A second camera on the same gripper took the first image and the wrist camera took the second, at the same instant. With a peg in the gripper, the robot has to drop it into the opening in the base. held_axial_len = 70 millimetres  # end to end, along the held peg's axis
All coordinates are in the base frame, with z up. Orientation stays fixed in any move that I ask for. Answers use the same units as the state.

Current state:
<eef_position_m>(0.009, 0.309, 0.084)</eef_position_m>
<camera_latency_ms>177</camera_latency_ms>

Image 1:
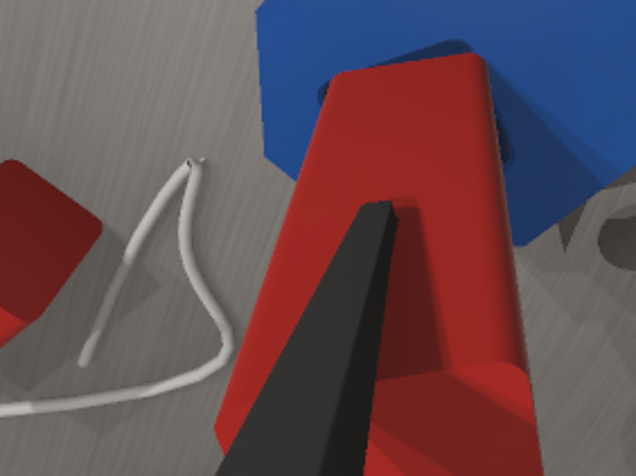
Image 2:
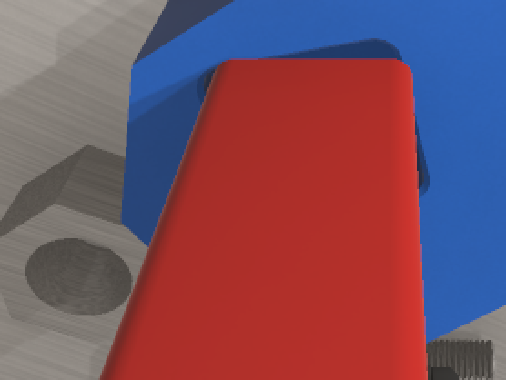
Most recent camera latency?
177 ms

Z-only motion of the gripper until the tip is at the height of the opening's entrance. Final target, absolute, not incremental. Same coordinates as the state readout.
(0.009, 0.309, 0.083)
